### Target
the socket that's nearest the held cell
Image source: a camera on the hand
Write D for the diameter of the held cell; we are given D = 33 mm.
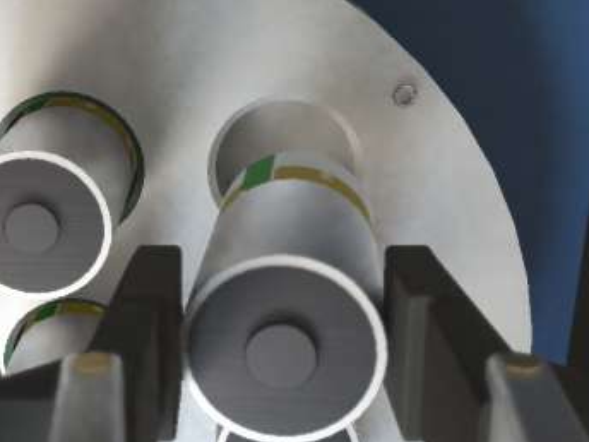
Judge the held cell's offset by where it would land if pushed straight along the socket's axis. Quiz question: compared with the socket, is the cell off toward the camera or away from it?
Away from it
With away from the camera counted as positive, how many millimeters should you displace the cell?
-1.5 mm
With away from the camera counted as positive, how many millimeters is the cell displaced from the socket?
1.5 mm
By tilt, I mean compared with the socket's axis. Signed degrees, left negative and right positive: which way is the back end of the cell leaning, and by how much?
-6°
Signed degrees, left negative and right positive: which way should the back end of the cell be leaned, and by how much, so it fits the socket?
+6°
